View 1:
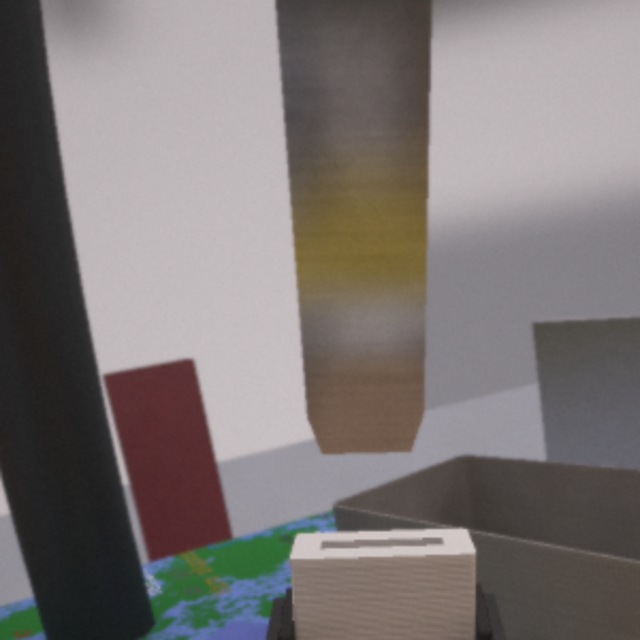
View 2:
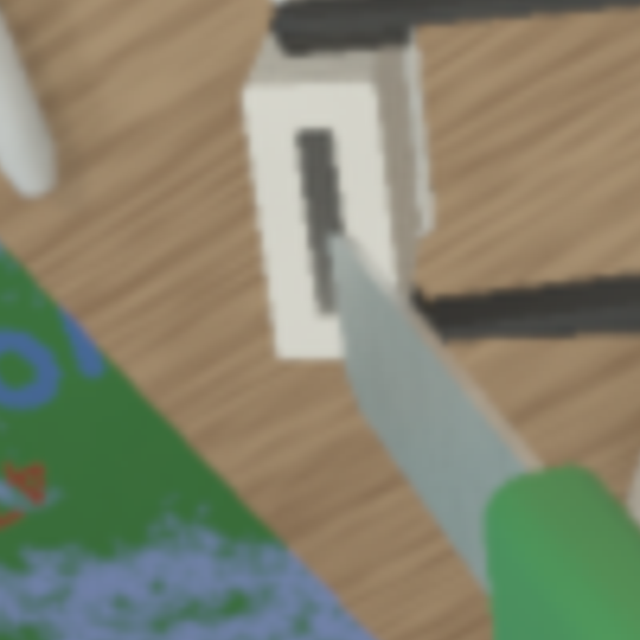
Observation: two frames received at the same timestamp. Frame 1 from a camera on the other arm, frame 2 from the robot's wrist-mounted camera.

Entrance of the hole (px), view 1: [382, 543]
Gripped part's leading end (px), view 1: [366, 452]
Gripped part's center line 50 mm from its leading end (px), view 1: [358, 167]
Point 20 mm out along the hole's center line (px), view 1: [379, 443]
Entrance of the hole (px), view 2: [325, 225]
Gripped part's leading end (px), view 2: [339, 301]
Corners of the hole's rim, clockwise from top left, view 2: [293, 129], [333, 128], [355, 316], [317, 318]
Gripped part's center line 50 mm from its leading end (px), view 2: [468, 472]
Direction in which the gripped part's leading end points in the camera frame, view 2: [-0.42, -0.43, 0.80]
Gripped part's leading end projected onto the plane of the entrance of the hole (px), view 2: [353, 243]
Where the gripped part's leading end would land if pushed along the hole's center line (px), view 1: [369, 548]

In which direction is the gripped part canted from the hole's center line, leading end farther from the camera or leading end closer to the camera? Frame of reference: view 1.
Farther

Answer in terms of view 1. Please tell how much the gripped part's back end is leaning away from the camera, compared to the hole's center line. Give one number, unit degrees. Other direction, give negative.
-19.2

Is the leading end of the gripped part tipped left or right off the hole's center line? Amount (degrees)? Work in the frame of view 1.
Left, 0.4 degrees

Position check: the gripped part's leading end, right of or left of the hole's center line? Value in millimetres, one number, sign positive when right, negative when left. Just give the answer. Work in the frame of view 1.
-2.5

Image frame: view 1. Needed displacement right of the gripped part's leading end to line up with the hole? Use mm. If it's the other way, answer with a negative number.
+2.5

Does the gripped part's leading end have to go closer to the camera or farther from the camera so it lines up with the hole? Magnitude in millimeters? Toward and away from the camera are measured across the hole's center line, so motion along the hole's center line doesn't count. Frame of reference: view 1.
Farther, 3.1 mm

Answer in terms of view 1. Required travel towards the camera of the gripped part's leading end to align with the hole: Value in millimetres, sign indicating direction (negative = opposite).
-3.1

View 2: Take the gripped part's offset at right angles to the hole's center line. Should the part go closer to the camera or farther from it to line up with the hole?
Closer

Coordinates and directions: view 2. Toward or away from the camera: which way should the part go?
Toward the camera

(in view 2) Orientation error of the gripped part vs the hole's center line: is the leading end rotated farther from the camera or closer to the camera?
Farther
